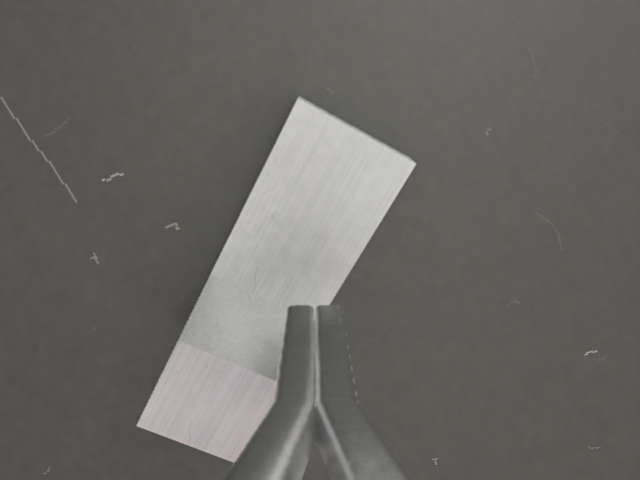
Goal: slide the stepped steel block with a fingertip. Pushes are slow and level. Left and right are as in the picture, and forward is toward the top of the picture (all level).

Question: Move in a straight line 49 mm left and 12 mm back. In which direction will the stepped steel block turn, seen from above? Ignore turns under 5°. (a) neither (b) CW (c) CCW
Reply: c

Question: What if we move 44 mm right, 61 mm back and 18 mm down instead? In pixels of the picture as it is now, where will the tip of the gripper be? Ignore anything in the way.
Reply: (434, 442)
